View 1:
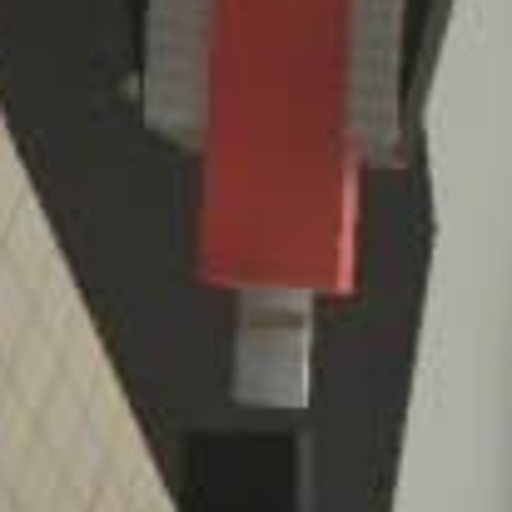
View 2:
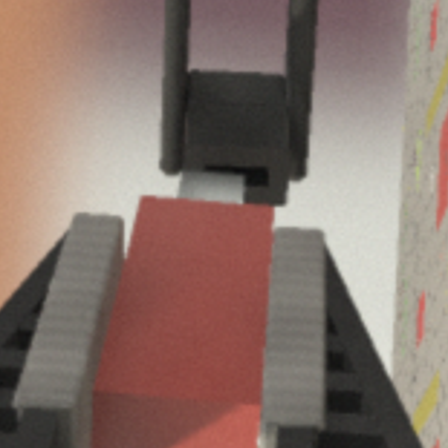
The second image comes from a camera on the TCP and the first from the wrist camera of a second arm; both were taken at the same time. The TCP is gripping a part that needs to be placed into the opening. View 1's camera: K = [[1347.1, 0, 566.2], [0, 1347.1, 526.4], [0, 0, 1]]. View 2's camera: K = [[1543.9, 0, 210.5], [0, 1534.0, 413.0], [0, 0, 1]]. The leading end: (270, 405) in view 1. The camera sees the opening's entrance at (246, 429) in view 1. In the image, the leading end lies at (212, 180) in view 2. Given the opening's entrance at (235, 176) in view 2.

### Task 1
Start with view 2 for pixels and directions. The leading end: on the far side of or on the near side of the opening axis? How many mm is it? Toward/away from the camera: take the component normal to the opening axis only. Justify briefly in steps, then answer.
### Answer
View 2: leading end at (212, 180), opening at (235, 176)
View 1: leading end at (270, 405), opening at (246, 429)
Let g be the gap along the axis, d the offset away from view 2's camera, and s the offset to the right in view 2
s ≈ -2.9 mm
In view 2 it looks 0.5 mm out along the axis: 0.4 g + 0.92 d + 0.02 s = 0.5
In view 1 it looks 2.8 mm out along the axis: 1.0 g + 0.06 d + 0.01 s = 2.8
Solving: g = 2.9 mm, d = -0.6 mm
Final answer: 0.6 mm to the near side

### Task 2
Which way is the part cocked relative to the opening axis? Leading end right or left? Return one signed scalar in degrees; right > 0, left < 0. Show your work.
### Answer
Leading end at (212, 180)
50 mm back along its center line: (180, 390)
If it were straight, that would be at (209, 384)
The difference has a component of 28.1 px left
At about 10.17 px/mm, that's 28.1 / 10.17 = 2.8 mm
Its back end leans asin(2.8 / 50) = 3° that way, so its leading end points right
Final answer: 3

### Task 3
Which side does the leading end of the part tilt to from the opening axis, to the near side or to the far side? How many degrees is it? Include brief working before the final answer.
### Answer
Leading end at (212, 180)
50 mm back along its center line: (180, 390)
If it were straight, that would be at (209, 384)
The difference has a component of 7.0 px to the far side
At about 8.66 px/mm, that's 7.0 / 8.66 = 0.8 mm
Its back end leans asin(0.8 / 50) = 1° that way, so its leading end points to the near side
Final answer: 1° to the near side

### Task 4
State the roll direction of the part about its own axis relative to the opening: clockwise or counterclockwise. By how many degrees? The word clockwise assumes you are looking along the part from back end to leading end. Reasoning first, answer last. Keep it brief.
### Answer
Across its leading end, its midline runs from (181, 177) to (244, 183)
Matched to the opening, that would run from (181, 178) to (244, 182)
So it's rolled about 1° clockwise
Final answer: 1° clockwise
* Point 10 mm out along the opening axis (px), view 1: (245, 343)
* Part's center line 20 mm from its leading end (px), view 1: (279, 231)
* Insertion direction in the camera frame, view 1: [-0.02, 0.99, 0.13]
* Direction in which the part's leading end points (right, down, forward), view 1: [-0.08, 0.99, 0.11]
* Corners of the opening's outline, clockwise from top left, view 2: (203, 164), (269, 167), (268, 187), (202, 184)
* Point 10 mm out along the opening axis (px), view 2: (236, 208)
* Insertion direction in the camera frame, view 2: [0.01, -0.53, 0.85]
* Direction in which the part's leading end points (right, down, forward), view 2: [0.06, -0.54, 0.84]
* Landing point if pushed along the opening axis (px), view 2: (213, 171)
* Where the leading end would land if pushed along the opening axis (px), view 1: (270, 430)
